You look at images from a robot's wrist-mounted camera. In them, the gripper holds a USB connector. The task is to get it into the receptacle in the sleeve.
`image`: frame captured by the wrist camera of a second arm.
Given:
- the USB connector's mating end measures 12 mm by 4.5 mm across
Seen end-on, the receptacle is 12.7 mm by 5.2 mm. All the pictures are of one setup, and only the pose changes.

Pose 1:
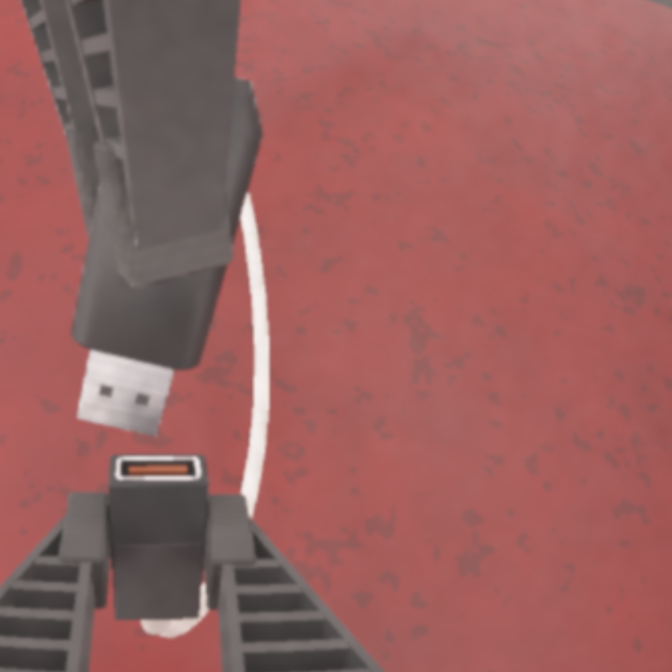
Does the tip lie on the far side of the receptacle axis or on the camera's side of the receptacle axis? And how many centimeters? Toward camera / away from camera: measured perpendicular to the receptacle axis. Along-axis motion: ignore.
0.51 cm to the camera's side
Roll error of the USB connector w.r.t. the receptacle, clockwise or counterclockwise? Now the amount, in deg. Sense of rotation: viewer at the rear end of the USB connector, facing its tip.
6° clockwise
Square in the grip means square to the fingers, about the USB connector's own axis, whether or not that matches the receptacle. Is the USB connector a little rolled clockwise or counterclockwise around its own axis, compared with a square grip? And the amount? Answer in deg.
21° clockwise
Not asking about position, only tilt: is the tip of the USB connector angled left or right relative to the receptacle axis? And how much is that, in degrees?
12° left

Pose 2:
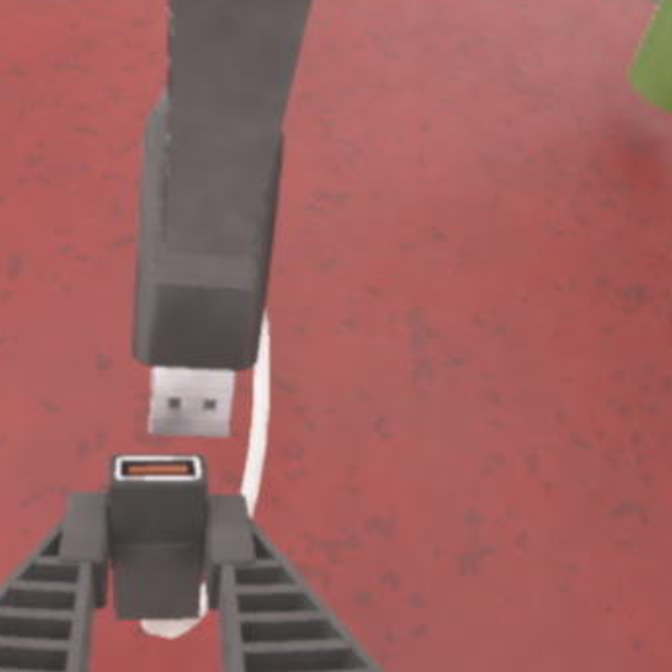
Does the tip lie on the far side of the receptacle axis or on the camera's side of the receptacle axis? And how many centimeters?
0.22 cm to the camera's side
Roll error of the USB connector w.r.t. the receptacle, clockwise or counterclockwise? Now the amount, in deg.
0°
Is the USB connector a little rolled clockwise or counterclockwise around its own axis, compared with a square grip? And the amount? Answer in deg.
2° counterclockwise
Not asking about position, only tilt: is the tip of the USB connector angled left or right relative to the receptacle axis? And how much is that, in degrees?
3° left

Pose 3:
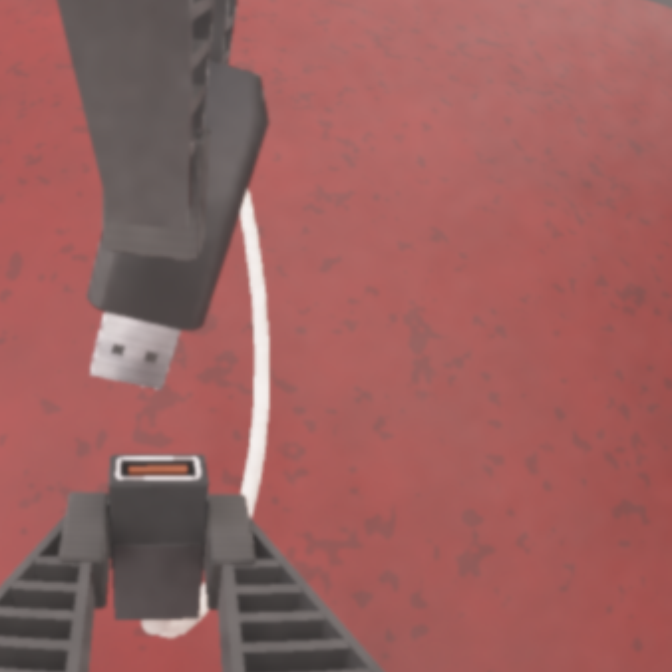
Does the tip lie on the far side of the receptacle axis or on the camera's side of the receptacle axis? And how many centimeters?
0.66 cm to the far side
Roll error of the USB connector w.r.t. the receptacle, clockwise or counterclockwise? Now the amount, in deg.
1° clockwise
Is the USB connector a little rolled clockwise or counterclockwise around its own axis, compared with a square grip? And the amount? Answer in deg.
10° counterclockwise
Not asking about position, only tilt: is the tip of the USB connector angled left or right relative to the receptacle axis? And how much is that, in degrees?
14° left

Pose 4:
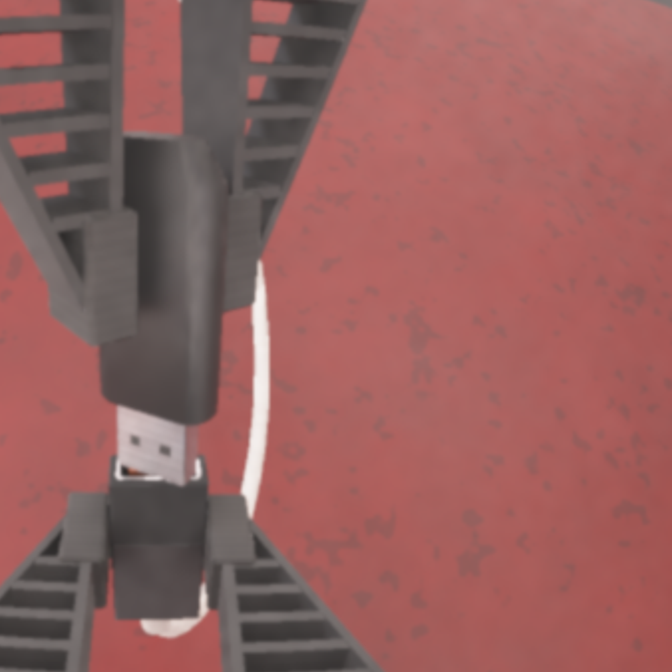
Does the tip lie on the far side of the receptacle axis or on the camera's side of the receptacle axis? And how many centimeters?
0.35 cm to the camera's side
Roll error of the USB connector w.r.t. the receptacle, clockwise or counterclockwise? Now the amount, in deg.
32° clockwise
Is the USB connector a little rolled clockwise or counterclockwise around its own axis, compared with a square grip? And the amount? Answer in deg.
27° counterclockwise
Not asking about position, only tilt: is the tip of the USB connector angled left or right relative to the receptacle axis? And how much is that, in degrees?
0°
